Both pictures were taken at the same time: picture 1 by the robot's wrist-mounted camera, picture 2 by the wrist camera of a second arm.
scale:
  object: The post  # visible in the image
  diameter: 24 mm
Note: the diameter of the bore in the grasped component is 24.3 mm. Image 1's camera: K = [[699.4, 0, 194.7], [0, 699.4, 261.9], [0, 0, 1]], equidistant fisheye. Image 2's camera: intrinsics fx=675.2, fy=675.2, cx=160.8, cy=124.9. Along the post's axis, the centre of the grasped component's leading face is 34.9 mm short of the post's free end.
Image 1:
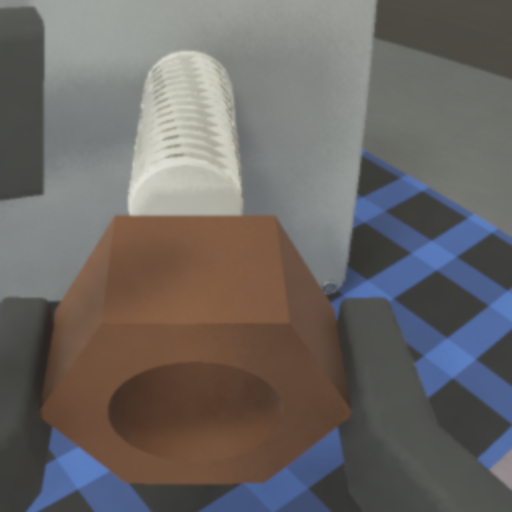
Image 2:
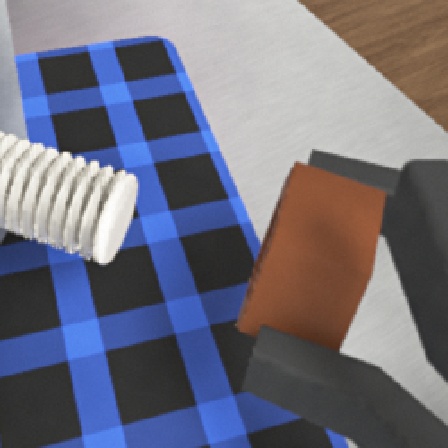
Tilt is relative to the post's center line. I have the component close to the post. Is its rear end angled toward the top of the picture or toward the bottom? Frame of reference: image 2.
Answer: Bottom

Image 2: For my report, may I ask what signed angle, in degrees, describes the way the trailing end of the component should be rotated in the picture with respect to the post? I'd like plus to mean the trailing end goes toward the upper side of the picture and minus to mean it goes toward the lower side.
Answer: +2°

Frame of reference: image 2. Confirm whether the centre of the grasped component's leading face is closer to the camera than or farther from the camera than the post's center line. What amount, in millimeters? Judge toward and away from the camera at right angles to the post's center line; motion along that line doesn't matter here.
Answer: closer, 3.7 mm

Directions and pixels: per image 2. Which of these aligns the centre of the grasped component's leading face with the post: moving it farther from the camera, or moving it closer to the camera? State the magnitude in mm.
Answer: farther, 3.7 mm

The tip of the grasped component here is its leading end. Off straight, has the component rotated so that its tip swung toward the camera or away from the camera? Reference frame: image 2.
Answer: Toward the camera

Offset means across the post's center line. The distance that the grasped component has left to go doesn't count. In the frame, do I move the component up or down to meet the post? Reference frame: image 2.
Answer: down
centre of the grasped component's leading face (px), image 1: [195, 309]
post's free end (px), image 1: [185, 210]
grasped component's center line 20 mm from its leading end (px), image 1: [195, 414]
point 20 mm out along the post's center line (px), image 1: [184, 275]
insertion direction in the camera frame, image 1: [0.00, -0.64, 0.77]
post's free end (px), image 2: [121, 220]
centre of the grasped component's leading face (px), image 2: [264, 246]
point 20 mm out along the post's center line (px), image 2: [198, 246]
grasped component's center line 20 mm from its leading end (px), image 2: [348, 278]
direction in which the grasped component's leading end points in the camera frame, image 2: [-0.93, -0.33, 0.16]
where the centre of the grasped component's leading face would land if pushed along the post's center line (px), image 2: [124, 200]
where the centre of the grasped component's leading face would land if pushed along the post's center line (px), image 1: [195, 186]
